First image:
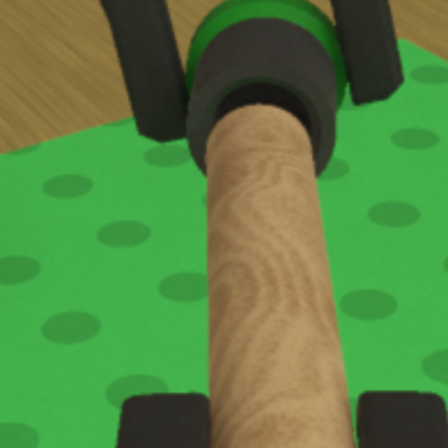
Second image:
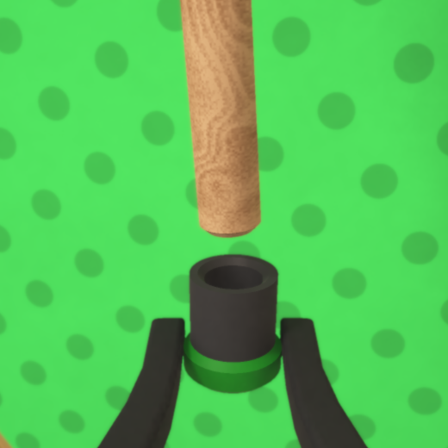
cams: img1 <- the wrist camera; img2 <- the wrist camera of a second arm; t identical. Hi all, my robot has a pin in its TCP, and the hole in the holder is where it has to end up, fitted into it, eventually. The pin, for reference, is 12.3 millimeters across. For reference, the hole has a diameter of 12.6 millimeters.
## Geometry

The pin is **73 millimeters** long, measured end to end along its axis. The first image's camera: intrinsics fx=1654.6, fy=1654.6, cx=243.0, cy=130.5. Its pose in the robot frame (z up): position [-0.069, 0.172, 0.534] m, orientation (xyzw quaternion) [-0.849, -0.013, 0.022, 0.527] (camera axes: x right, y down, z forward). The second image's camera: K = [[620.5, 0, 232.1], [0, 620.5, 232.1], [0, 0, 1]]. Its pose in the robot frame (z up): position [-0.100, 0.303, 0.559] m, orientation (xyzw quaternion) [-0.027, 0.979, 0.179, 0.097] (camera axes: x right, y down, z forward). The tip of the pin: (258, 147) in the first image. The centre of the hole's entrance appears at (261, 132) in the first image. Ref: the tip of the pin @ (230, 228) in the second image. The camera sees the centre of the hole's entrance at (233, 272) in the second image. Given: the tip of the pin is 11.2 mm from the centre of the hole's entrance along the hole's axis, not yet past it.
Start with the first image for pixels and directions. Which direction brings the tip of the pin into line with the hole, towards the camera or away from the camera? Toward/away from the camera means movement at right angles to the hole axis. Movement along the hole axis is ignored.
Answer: away
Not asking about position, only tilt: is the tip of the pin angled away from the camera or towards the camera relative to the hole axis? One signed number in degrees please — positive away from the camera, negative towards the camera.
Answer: 1
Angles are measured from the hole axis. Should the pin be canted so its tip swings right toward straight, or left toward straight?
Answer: Right
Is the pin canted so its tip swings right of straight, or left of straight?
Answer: Left
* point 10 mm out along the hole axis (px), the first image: (258, 167)
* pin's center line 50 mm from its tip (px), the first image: (276, 376)
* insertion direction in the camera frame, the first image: [0.05, -0.42, 0.91]
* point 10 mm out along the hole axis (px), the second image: (234, 228)
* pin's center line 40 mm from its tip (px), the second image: (216, 16)
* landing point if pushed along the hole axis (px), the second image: (230, 279)
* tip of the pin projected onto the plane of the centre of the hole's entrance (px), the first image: (261, 109)
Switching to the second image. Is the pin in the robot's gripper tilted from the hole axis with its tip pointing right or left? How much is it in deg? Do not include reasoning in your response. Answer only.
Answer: right, 4°
